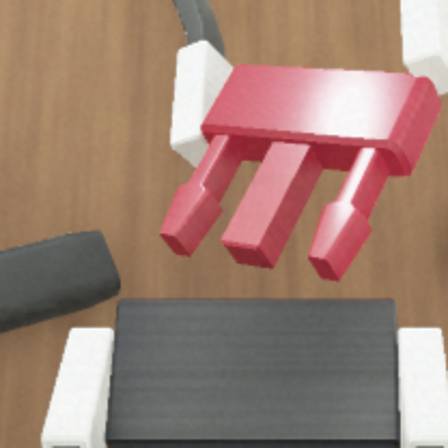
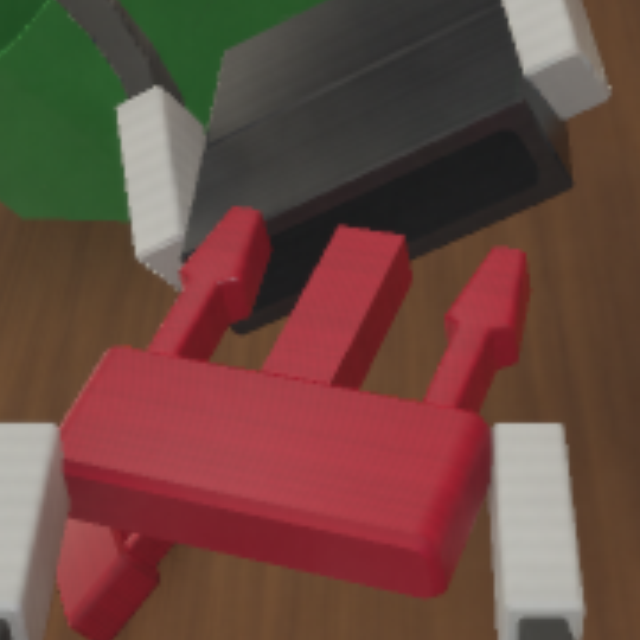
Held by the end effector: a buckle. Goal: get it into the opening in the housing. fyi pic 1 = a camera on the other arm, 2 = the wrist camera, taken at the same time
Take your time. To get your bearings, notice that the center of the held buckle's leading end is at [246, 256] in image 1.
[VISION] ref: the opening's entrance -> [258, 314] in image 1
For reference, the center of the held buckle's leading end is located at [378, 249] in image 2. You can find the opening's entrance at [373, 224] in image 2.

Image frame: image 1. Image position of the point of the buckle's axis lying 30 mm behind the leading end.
[317, 119]

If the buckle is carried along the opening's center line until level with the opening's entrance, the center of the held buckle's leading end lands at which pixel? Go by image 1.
[244, 309]

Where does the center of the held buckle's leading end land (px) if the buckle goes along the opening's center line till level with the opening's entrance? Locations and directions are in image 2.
[380, 201]

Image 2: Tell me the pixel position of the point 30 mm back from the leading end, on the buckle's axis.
[268, 463]

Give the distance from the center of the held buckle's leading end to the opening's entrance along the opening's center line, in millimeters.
10 mm

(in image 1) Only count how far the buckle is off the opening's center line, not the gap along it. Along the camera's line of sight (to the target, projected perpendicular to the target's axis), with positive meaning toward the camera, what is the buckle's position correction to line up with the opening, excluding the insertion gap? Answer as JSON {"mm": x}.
{"mm": -2}

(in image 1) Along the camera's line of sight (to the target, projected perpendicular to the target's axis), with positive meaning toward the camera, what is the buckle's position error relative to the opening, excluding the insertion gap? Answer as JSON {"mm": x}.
{"mm": 2}

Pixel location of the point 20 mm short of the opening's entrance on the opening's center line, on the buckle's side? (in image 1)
[262, 208]

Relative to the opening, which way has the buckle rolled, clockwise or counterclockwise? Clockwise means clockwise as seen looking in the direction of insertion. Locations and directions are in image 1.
Clockwise

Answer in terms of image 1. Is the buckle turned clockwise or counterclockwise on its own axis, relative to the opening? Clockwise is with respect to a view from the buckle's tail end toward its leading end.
Clockwise

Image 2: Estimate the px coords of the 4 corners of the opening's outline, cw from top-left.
[206, 266], [512, 124], [546, 181], [244, 316]

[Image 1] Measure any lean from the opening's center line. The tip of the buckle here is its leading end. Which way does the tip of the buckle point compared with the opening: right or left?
Left

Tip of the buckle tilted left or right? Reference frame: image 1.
Left

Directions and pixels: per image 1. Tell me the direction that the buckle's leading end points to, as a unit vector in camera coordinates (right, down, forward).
[-0.39, 0.81, -0.43]

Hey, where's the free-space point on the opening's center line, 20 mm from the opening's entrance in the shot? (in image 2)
[366, 331]

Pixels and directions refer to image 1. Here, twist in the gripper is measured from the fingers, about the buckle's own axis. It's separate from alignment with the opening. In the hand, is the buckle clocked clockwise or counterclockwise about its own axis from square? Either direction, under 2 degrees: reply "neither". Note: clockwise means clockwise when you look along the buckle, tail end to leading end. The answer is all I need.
Counterclockwise
